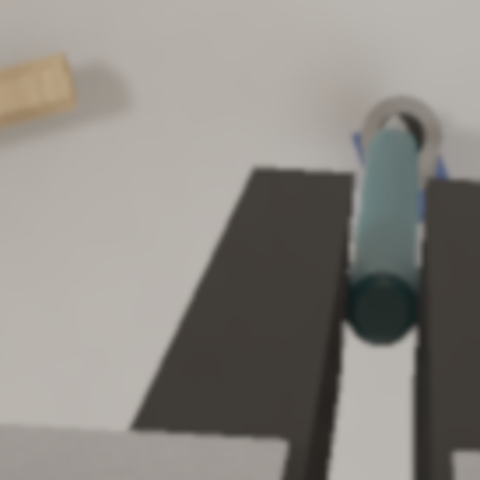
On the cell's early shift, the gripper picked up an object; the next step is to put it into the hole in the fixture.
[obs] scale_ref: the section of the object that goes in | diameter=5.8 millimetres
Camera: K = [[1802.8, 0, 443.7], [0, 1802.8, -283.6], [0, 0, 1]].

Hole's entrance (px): (401, 136)
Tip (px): (395, 118)
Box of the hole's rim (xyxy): [377, 112, 425, 161]
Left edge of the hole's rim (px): (377, 136)
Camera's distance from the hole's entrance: 26.4 cm
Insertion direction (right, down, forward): [-0.03, 0.34, 0.94]
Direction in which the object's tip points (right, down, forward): [-0.02, 0.06, 1.00]
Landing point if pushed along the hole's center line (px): (395, 119)
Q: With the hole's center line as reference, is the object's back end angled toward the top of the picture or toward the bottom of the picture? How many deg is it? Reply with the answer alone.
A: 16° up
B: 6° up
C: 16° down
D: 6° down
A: C
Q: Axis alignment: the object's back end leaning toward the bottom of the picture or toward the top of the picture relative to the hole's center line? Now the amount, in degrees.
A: Down, 16°
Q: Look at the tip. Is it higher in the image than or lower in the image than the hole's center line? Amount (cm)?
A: Higher, 0.24 cm
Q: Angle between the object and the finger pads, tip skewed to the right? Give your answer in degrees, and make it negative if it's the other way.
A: 0
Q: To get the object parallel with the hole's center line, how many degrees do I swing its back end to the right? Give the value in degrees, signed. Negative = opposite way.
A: 1
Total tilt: 16°
